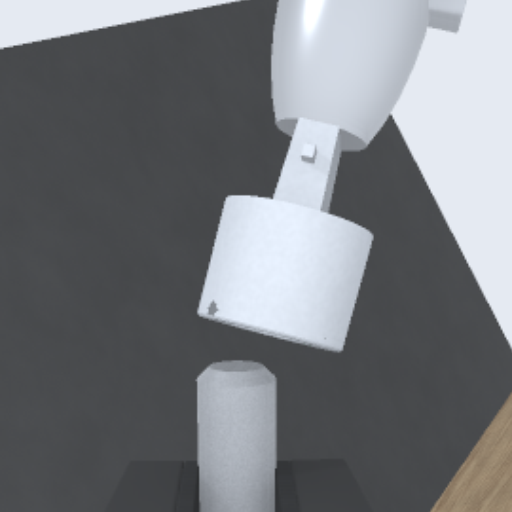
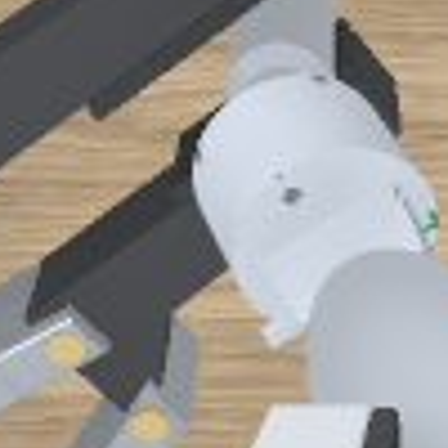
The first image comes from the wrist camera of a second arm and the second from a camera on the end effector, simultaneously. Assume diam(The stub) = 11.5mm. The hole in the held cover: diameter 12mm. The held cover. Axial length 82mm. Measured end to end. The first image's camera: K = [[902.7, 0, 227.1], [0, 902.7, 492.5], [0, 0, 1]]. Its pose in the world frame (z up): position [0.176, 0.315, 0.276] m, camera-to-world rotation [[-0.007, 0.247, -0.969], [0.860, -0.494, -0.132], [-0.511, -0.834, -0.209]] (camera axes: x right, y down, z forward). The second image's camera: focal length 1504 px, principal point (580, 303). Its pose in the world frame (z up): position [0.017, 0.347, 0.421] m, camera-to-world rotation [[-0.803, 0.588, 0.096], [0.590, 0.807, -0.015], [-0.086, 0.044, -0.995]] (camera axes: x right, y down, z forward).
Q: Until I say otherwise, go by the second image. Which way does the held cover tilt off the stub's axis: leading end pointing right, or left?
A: Left

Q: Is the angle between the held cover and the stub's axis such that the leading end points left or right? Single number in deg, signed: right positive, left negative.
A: -18

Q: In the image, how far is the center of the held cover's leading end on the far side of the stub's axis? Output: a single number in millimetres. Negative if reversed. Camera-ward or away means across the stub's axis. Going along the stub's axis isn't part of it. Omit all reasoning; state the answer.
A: 5.0

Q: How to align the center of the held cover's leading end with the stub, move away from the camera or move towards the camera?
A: Towards

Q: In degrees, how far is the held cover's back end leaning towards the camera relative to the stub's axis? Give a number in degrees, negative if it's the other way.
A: -4

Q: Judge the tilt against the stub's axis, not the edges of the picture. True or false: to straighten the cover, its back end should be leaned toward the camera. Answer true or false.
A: true

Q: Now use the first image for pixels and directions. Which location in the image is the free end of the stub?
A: (236, 366)

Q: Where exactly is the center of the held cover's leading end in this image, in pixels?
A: (269, 333)

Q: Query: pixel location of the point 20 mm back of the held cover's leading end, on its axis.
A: (306, 190)

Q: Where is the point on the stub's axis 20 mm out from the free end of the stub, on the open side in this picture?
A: (235, 221)

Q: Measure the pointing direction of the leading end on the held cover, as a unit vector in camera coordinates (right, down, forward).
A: [-0.25, 0.96, 0.15]

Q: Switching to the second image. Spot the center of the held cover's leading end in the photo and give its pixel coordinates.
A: (290, 163)

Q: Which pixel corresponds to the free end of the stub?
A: (280, 100)

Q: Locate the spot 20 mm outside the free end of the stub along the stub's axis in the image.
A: (275, 179)

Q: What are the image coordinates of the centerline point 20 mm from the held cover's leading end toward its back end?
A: (351, 263)

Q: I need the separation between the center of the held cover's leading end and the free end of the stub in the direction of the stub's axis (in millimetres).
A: 5.0

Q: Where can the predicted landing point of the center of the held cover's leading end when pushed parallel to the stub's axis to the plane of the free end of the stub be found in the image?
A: (291, 143)

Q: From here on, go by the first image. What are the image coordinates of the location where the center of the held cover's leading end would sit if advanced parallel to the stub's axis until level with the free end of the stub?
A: (269, 369)

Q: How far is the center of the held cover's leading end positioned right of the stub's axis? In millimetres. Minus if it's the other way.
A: 4.7

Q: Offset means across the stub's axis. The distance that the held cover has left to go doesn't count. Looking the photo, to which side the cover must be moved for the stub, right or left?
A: Left
